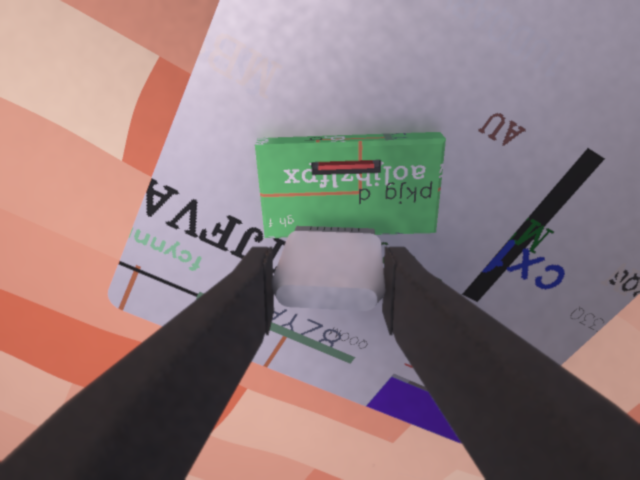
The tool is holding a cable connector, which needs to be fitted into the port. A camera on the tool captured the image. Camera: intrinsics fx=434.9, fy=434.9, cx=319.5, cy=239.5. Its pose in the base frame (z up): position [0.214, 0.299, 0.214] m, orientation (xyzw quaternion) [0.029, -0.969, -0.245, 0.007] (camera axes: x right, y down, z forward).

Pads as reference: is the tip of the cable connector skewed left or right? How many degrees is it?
5 deg right

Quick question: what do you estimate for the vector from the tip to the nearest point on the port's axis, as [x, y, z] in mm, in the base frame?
[-5.2, -16.7, 0.0]

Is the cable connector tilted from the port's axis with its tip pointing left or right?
right

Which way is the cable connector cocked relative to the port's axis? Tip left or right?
right

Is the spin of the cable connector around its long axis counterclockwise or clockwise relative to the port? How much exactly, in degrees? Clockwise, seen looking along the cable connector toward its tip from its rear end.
2 deg clockwise

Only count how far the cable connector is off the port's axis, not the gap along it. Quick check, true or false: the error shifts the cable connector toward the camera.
False

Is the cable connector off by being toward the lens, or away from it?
Away from the lens, 15.5 mm.

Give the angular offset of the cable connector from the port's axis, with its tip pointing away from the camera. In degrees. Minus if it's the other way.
4

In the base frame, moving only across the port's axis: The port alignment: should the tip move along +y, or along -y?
-y

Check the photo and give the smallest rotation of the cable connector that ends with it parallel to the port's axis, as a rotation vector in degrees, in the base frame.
[-3, -5, 0]

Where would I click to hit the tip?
(334, 233)

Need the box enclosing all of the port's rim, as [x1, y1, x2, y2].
[310, 159, 381, 175]

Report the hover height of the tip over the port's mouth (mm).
36.3

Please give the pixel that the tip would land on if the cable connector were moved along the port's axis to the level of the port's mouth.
(332, 199)
